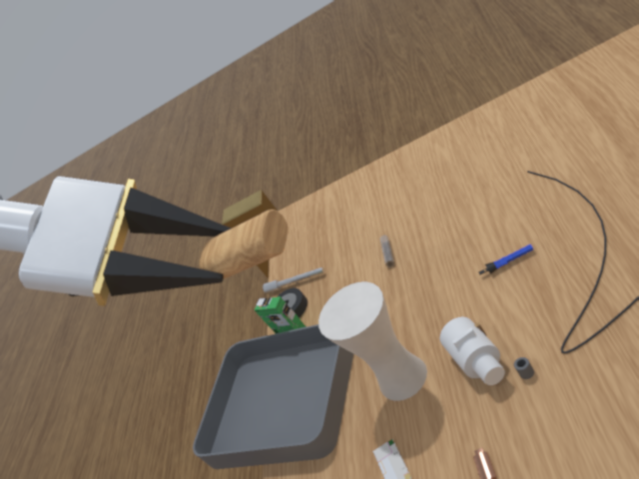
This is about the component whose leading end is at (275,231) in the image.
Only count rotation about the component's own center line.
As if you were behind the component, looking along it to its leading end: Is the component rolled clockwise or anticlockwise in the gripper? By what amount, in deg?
anticlockwise, 4 degrees
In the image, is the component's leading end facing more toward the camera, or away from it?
toward
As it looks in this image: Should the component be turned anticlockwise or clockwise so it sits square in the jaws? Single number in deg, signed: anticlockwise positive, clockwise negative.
4
